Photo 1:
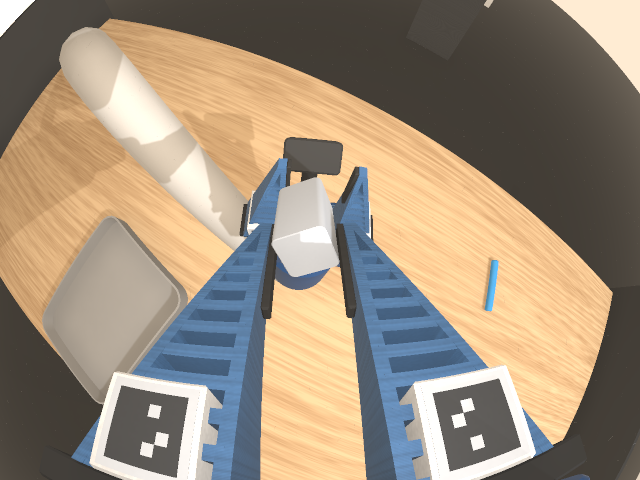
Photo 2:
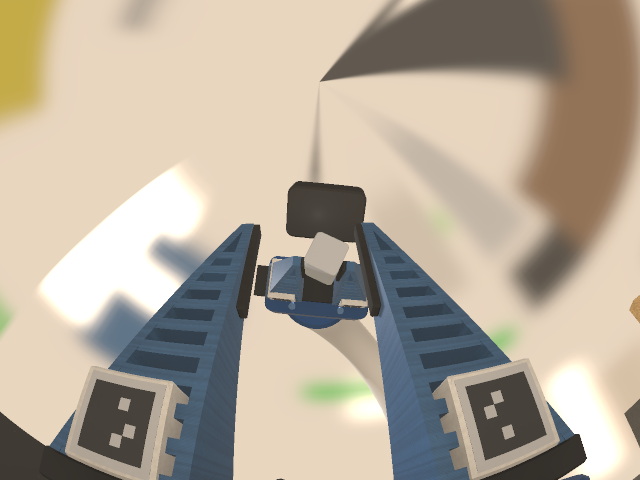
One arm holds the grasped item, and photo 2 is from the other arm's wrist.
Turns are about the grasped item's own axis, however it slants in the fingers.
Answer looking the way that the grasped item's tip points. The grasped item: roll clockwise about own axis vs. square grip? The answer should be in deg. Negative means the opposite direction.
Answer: -20
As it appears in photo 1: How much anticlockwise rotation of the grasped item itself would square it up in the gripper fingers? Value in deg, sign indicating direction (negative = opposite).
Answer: -20
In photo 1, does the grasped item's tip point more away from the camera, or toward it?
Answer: Away
